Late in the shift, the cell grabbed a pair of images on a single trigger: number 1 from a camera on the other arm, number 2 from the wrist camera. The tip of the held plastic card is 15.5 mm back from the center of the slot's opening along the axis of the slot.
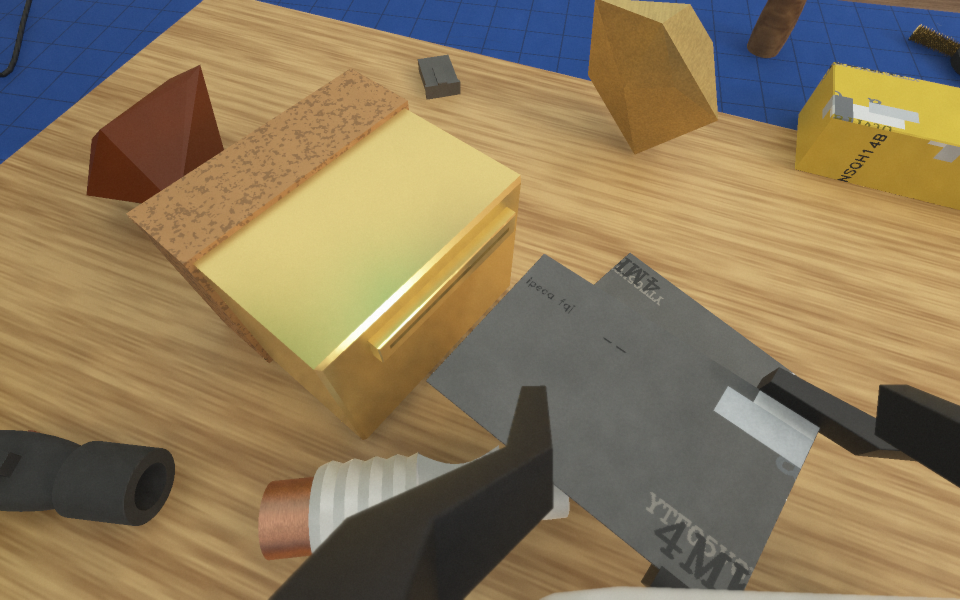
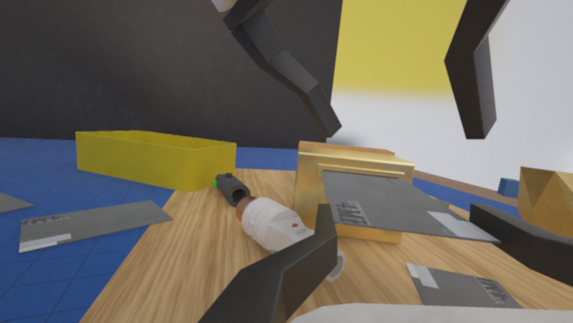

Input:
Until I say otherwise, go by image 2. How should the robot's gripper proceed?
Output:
Move the held plastic card 2.0 mm right and 2.9 mm down in the image. Then push it straight in.
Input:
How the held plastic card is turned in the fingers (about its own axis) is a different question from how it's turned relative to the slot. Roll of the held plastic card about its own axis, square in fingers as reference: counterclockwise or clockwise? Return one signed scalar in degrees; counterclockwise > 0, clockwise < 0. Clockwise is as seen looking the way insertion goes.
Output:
-7
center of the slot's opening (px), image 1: (453, 283)
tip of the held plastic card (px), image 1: (489, 312)
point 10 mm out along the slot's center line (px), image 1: (479, 301)
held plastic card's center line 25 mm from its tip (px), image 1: (561, 363)
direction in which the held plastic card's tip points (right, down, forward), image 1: [-0.77, -0.55, 0.32]
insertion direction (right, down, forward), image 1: [-0.78, -0.54, 0.32]
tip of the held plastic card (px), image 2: (361, 175)
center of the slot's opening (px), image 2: (359, 174)
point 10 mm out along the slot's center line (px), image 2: (362, 178)
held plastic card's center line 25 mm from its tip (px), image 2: (370, 185)
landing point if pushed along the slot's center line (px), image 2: (357, 170)
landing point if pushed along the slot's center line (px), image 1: (448, 284)
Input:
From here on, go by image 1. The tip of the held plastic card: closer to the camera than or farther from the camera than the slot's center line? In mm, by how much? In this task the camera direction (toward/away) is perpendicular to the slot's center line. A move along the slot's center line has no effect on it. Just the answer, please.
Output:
3.4 mm closer
